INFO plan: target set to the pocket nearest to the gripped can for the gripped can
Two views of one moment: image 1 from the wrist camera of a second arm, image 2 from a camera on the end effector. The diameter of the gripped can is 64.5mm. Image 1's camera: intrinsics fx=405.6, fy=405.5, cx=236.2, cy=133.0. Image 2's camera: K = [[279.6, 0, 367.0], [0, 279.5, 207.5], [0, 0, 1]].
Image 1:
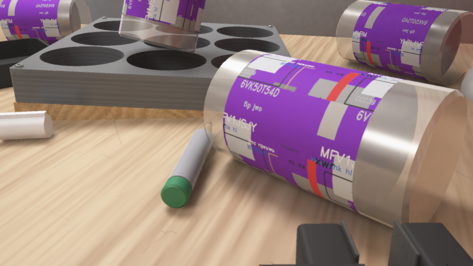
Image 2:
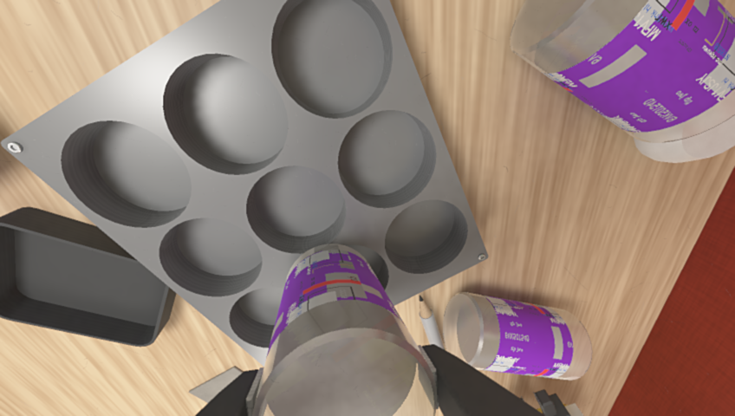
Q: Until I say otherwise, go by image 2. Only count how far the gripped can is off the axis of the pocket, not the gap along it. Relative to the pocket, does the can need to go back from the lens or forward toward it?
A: Back from the lens, 4.9 mm.

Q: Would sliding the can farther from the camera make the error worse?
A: No

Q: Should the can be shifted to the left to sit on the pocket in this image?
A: No

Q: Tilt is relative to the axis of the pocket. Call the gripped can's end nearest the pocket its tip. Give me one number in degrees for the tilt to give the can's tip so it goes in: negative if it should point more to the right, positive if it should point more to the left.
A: -3°

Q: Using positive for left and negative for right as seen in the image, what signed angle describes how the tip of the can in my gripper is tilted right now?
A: 3°

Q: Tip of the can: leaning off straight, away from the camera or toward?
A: Away
